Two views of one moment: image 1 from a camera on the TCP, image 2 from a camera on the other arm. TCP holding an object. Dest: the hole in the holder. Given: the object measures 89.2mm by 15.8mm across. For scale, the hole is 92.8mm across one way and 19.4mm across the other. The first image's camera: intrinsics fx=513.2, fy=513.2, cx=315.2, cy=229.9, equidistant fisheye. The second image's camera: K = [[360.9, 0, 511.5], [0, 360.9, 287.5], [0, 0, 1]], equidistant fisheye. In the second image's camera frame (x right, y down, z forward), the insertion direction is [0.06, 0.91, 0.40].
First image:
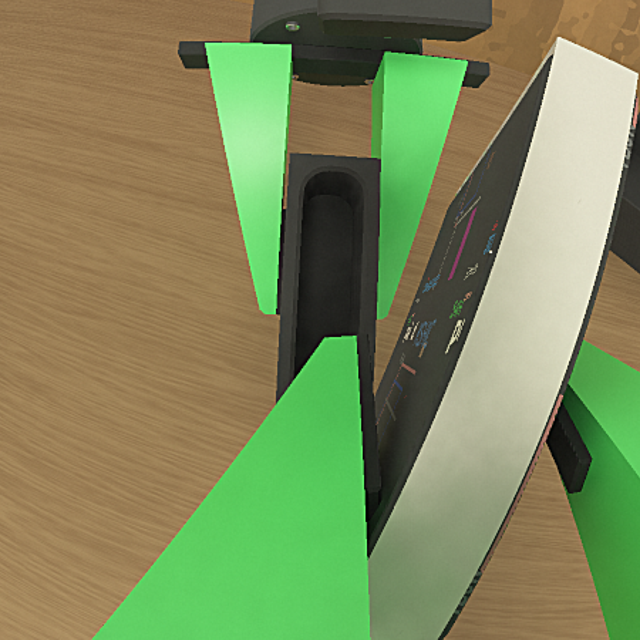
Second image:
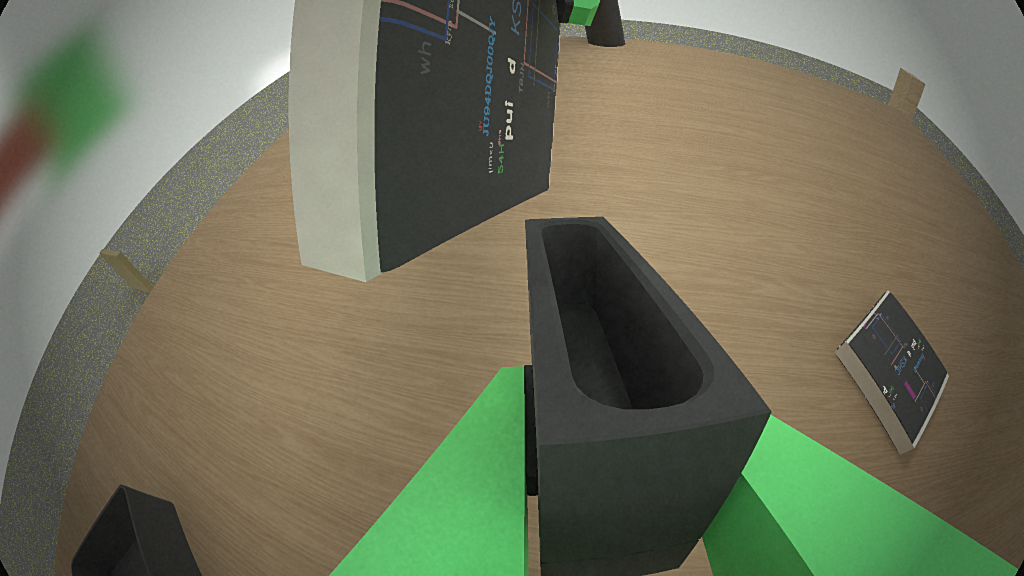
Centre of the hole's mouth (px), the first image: [328, 317]
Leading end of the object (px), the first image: [426, 342]
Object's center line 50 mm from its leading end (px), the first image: [462, 346]
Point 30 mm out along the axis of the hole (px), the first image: [336, 316]
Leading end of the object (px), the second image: [472, 208]
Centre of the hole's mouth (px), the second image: [591, 266]
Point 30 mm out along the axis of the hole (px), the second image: [590, 134]
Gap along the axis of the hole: 14 mm
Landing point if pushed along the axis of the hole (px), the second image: [478, 262]
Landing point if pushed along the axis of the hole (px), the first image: [415, 340]
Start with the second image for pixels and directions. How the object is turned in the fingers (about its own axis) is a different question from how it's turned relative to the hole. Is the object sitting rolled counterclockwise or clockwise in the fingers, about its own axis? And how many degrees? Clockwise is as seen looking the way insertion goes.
Clockwise, 26 deg
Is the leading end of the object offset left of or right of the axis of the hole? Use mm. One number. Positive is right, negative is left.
-27
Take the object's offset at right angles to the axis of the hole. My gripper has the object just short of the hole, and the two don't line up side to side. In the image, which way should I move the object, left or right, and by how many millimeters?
Right, 27 mm
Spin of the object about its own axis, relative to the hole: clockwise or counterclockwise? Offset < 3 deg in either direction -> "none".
Clockwise
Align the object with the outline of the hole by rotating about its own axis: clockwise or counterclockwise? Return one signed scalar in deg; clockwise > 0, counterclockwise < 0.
-20
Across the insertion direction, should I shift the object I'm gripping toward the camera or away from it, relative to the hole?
I should shift it toward the camera.
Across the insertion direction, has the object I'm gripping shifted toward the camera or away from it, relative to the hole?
It has shifted away from the camera.
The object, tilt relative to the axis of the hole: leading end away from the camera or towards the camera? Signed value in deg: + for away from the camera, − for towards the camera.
1
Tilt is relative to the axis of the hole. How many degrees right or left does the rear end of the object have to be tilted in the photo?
7° left.
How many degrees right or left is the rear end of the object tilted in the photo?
7° right.
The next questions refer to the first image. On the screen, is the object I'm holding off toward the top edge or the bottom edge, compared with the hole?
bottom
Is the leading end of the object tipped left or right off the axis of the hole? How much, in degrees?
Right, 7 deg
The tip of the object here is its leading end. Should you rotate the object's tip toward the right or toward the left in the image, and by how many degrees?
Toward the left, 7°
